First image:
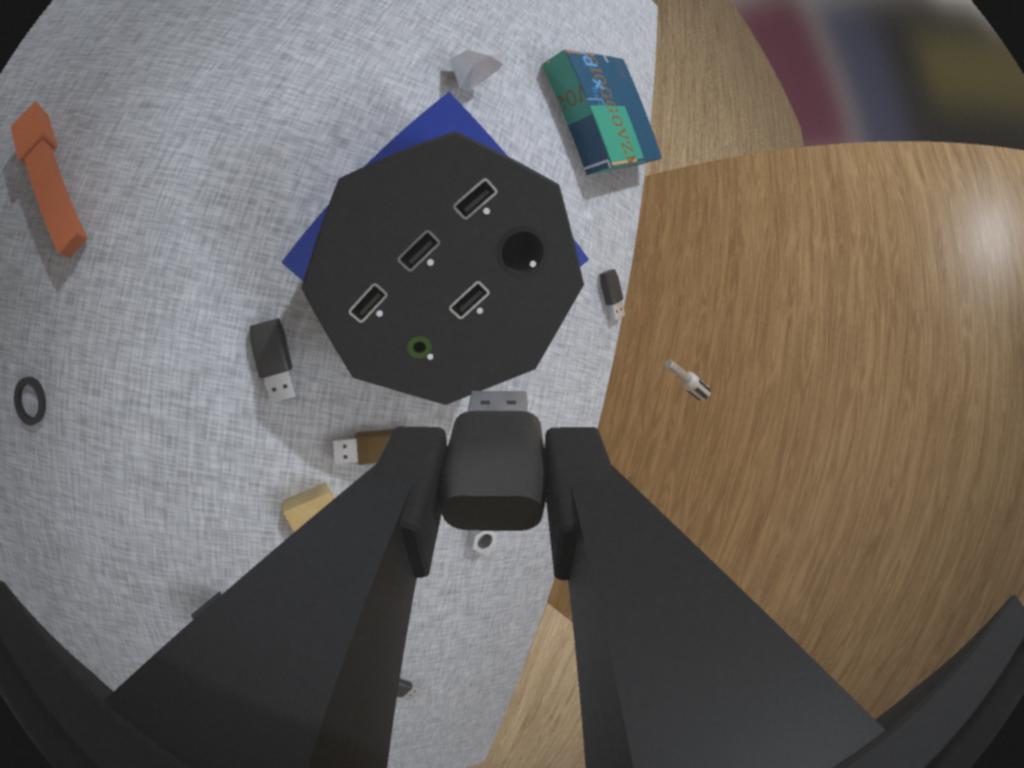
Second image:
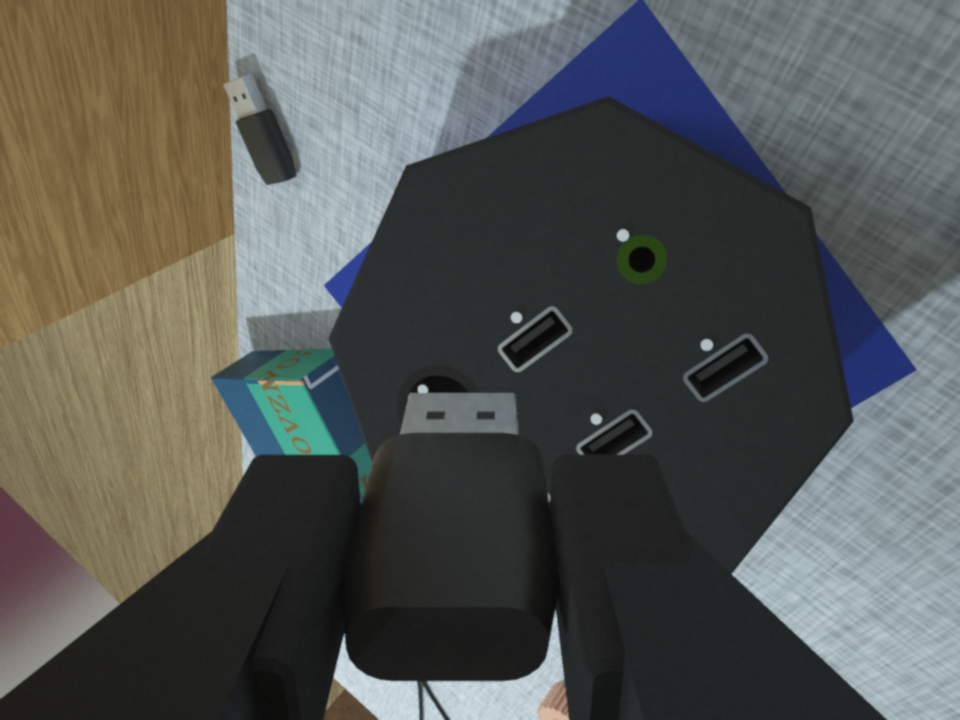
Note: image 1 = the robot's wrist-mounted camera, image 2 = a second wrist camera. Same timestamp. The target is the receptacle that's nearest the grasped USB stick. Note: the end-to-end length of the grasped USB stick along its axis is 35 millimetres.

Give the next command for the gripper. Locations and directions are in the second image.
Tilt the grasped USB stick's rear end 14 deg to the left and 8 deg toward the top of the picture, pivoting on its tip. Twist it 41 deg anticlockwise, as seen from its rear end. Move the grasped USB stick 1.0 mm to the left and 4.5 mm toward the bottom of the picture. Then guide it straight in.
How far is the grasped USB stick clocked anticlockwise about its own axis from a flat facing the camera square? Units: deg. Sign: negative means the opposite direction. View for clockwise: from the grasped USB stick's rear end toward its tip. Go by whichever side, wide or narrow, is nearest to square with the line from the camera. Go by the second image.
+4
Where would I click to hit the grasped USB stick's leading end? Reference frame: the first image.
(499, 399)
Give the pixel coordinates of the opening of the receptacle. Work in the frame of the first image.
(469, 300)
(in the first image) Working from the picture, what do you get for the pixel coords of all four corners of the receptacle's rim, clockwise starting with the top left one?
(450, 307), (478, 282), (487, 292), (460, 317)
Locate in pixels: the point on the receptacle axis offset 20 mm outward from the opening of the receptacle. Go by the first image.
(478, 322)
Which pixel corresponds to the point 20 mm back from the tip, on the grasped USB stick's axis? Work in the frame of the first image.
(495, 452)
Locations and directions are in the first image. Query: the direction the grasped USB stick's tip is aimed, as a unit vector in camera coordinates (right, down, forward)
[0.00, -0.41, 0.91]
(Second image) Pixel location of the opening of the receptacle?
(534, 339)
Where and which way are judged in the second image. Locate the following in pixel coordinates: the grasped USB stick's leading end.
(462, 409)
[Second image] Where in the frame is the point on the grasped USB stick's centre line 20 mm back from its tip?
(455, 514)
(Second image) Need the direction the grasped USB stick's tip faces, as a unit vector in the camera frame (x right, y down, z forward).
[0.00, -0.41, 0.91]
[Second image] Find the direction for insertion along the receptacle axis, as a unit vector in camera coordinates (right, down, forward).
[0.24, -0.27, 0.93]
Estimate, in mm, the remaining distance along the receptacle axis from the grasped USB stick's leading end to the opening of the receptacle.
52.6 mm
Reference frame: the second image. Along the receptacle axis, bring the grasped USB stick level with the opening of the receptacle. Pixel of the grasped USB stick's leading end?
(540, 316)
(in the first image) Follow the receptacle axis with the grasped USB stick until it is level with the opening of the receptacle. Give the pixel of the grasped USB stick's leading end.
(466, 313)
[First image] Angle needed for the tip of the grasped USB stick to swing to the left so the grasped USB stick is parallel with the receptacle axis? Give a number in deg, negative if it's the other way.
+11
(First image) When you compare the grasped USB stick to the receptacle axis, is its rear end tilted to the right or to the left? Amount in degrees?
11 deg left
